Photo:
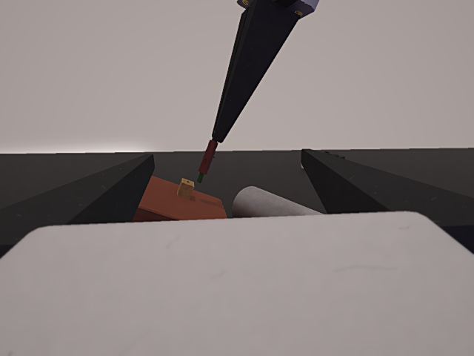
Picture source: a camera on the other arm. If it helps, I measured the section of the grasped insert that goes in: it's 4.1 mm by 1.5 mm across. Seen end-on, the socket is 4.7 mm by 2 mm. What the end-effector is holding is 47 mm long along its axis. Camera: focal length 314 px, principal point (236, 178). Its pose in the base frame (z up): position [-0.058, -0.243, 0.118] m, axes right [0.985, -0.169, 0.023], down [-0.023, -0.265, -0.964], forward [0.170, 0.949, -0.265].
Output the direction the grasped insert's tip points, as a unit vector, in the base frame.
[-0.36, -0.11, -0.93]
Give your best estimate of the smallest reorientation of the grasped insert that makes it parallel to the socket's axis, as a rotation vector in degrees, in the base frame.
[6, 0, -2]
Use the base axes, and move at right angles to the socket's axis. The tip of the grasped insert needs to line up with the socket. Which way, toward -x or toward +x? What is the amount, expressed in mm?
-x, 7.2 mm
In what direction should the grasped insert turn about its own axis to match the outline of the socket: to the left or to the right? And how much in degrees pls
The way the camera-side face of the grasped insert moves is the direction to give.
Hard to tell from this view: probably between 71 degrees left and 17 degrees right. I'd look again from closer, or from another side.
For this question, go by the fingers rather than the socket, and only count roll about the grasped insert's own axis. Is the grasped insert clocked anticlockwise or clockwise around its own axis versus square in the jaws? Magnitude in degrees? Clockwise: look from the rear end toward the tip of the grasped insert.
Can't tell exactly from this view: somewhere between 16 degrees clockwise and 72 degrees anticlockwise. I'd look again from closer, or from another side.
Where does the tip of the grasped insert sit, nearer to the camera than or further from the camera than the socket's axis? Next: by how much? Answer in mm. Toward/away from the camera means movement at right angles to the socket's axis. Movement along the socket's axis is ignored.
Hard to tell from this view: somewhere between 5.0 mm nearer and 8.0 mm further. I'd look again from closer, or from another side.
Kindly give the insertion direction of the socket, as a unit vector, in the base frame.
[-0.37, 0.00, -0.93]
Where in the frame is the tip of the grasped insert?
(198, 182)
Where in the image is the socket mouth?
(188, 182)
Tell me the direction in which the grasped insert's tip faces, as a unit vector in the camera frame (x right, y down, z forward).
[-0.36, 0.93, 0.08]
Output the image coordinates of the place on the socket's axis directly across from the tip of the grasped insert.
(189, 179)
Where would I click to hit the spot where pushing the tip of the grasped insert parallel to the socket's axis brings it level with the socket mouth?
(197, 185)
